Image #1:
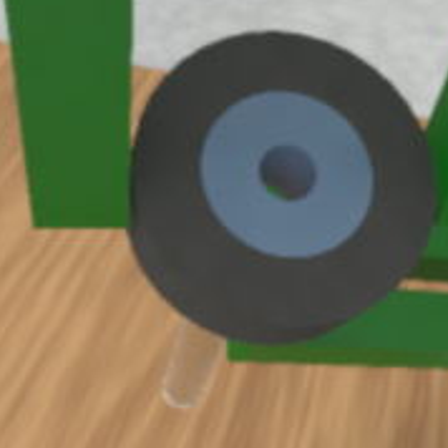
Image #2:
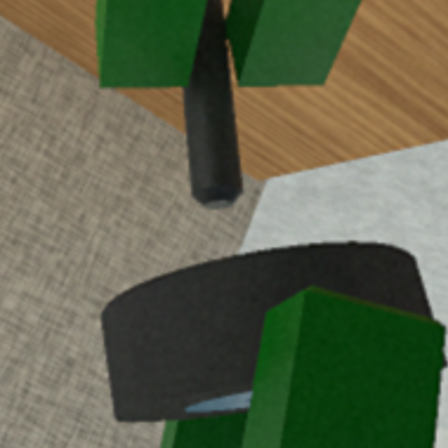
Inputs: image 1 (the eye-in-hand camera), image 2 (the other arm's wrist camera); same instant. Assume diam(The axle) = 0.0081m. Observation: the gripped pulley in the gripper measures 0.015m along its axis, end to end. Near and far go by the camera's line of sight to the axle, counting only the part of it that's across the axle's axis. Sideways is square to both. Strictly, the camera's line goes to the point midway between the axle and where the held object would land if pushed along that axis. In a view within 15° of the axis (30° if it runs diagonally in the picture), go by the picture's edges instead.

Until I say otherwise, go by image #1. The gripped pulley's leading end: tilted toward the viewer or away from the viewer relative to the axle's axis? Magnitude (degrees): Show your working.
Leading end at (262, 208)
10 mm back along its center line: (278, 186)
If it were straight, that would be at (273, 180)
The difference has a component of 3.5 px toward the viewer
At about 5.82 px/mm, that's 3.5 / 5.82 = 0.6 mm
Its tail end leans asin(0.6 / 10) = 3° that way, so its leading end points away from the viewer
Final answer: 3° away
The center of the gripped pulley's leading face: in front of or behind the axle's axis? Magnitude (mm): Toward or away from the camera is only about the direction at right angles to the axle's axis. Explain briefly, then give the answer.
Image #1: leading end at (262, 208), axle at (246, 221)
Image #2: leading end at (252, 290), axle at (218, 205)
Let g be the gap along the axis, d the offset away from image #1's camera, and s the offset to the right in image #1
s ≈ 1.7 mm
In image #1 it looks 2.8 mm out along the axis: 0.44 g + 0.9 d - 0.01 s = 2.8
In image #2 it looks 13.0 mm out along the axis: 0.96 g - 0.18 d - 0.22 s = 13.0
Solving: g = 13.3 mm, d = -3.4 mm
Final answer: 3.4 mm in front
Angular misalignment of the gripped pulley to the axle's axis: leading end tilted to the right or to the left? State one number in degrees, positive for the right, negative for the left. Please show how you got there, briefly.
Leading end at (262, 208)
10 mm back along its center line: (278, 186)
If it were straight, that would be at (273, 180)
The difference has a component of 6.3 px to the right
At about 6.56 px/mm, that's 6.3 / 6.56 = 1.0 mm
Its tail end leans asin(1.0 / 10) = 6° that way, so its leading end points to the left
Final answer: -6
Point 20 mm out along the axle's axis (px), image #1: (267, 168)
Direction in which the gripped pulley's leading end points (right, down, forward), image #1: [-0.15, 0.22, 0.97]
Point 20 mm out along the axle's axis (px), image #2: (231, 336)
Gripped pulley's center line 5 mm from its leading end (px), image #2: (259, 323)
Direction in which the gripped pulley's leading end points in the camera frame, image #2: [-0.13, -0.92, 0.38]
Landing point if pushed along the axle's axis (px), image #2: (243, 204)
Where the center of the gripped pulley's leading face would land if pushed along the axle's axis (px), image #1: (248, 241)
